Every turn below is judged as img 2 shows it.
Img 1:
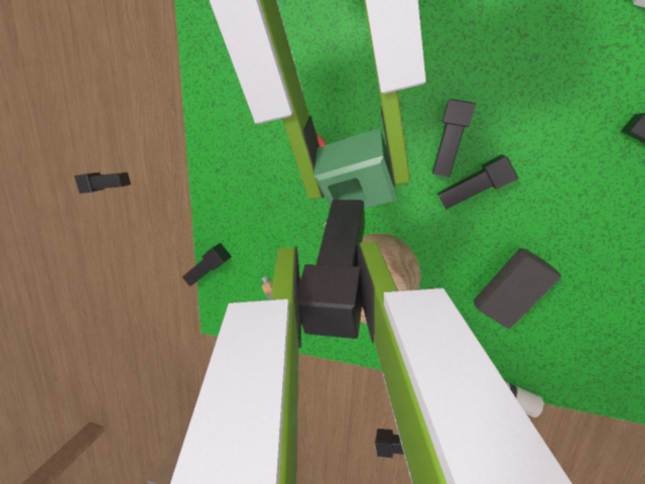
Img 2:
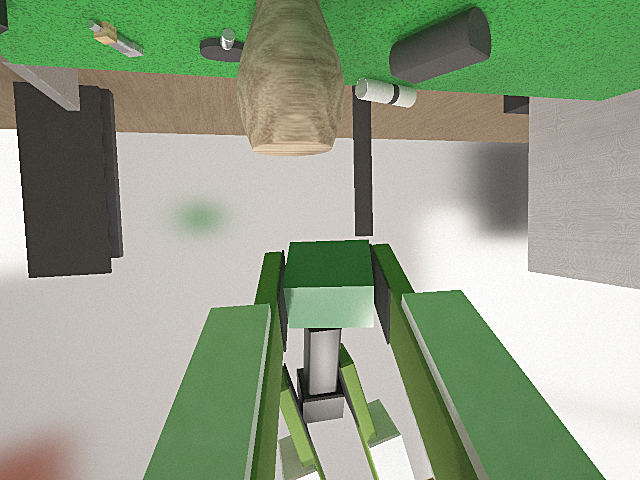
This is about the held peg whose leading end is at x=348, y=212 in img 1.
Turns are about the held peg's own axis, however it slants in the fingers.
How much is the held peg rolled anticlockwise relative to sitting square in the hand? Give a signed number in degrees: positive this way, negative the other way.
-5

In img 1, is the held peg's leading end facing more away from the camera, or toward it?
Away
